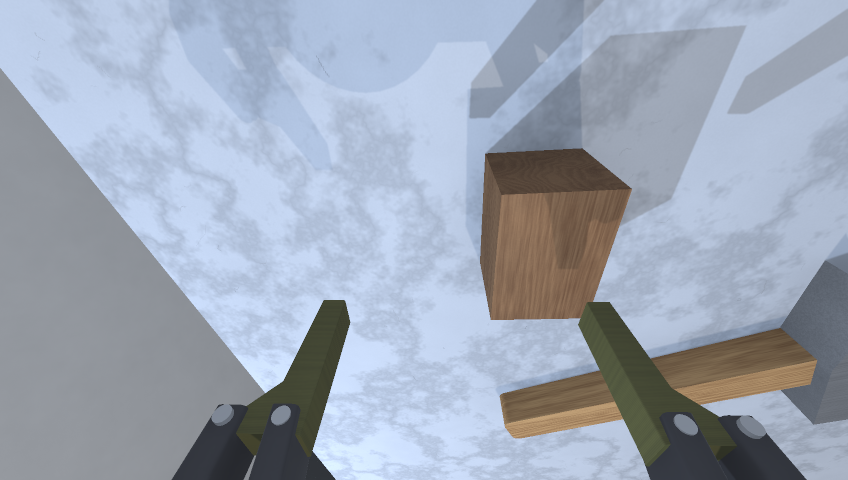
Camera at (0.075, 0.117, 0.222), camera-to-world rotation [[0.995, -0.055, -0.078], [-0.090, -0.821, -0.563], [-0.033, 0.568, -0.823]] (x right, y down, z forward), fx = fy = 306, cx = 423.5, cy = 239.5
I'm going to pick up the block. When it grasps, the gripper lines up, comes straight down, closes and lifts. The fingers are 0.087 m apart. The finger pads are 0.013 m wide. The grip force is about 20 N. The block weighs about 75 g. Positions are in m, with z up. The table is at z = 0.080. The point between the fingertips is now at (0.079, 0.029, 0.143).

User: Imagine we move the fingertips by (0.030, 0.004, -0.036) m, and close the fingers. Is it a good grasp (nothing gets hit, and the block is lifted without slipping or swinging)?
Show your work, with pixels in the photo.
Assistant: Open fingertips: (428, 244) and (622, 244)
Their height above the table: 0.027 m
Way in: clear.
The fingers overlap it by 0.017 m from their tips.
Width at the pads: 0.043 m
Once gripped, the pads press on it head-on.
Weight: about 75 g
Center of mass: (535, 235), 0.002 m horizontally from the middle of where it's gripped
The pads can hold that.
Answer: Yes.
